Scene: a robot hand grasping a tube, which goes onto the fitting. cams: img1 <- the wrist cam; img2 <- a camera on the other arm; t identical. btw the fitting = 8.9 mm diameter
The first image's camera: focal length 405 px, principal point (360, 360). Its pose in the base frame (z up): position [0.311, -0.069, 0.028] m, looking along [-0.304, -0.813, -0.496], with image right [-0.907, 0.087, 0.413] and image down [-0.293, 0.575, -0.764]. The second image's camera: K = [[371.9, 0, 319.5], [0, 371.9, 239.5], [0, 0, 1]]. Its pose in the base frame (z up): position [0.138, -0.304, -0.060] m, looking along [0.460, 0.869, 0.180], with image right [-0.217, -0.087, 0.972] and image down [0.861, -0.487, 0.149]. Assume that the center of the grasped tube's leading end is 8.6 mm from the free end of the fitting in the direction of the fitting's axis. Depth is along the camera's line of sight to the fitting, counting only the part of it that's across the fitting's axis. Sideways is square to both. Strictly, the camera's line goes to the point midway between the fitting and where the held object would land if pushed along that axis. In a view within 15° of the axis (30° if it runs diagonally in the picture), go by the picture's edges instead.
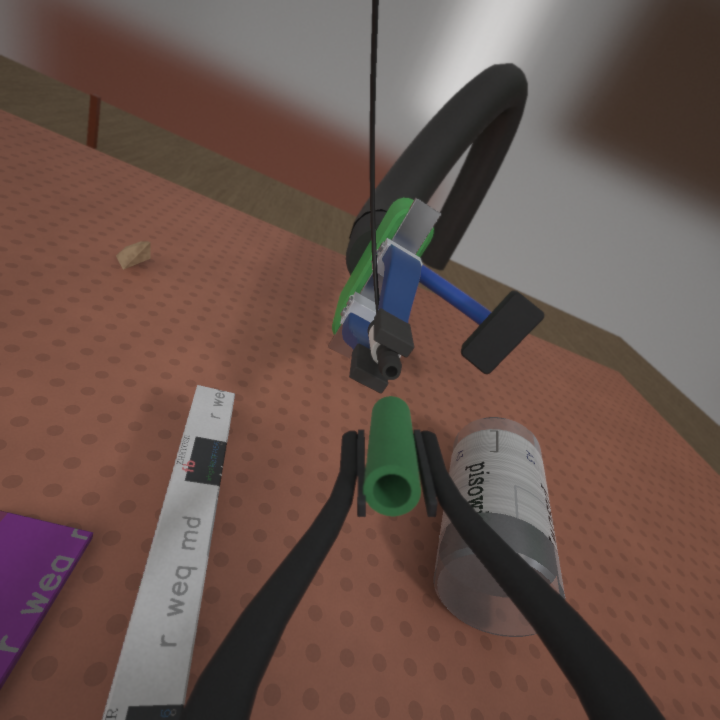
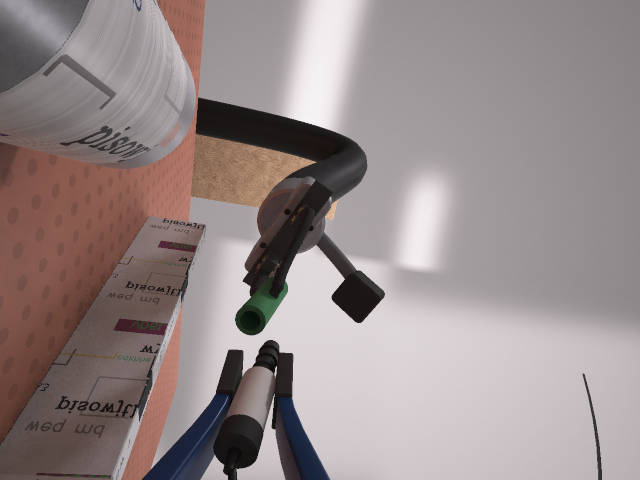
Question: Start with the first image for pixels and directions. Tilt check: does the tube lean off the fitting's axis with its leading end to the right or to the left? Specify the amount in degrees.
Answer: Right, 4°
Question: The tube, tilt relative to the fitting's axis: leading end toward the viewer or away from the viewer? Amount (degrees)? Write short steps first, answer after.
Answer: If it were straight, the tube would be seen about 29° from end-on
It's seen about 22° from end-on
Its back end leans 29 - 22 = 7° toward the viewer, so its leading end points away from the viewer
=> Away, 7°
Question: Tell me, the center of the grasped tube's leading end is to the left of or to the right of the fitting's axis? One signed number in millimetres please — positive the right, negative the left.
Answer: -3.7
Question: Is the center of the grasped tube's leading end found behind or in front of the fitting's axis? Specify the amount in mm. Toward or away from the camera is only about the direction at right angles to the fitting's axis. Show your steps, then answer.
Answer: The first image: leading end at (390, 414), fitting at (391, 371)
The second image: leading end at (250, 320), fitting at (271, 347)
Let g be the gap along the axis, d the offset away from the first image's camera, and s the offset to the right in the first image
s ≈ -3.7 mm
In the first image it looks 14.8 mm out along the axis: 0.4 g + 0.92 d + 0.03 s = 14.8
In the second image it looks 7.7 mm out along the axis: 0.59 g + 0.41 d + 0.7 s = 7.7
Solving: g = 8.9 mm, d = 12.4 mm
=> Behind, 12.4 mm
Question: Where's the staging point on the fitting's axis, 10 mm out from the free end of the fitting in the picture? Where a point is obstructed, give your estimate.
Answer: (394, 382)
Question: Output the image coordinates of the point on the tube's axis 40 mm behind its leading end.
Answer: (391, 470)
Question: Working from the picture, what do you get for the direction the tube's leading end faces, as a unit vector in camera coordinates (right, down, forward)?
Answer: [0.07, -0.24, 0.97]
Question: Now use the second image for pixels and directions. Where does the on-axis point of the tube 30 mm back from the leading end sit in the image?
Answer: (267, 299)
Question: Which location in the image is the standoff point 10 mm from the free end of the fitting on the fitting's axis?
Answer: (275, 334)
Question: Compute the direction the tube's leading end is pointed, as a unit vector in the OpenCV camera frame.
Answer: [-0.12, 0.16, -0.98]
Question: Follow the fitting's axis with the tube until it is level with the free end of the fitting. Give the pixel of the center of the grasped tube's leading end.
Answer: (244, 331)
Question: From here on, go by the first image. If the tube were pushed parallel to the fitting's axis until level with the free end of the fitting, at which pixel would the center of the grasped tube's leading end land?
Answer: (388, 403)
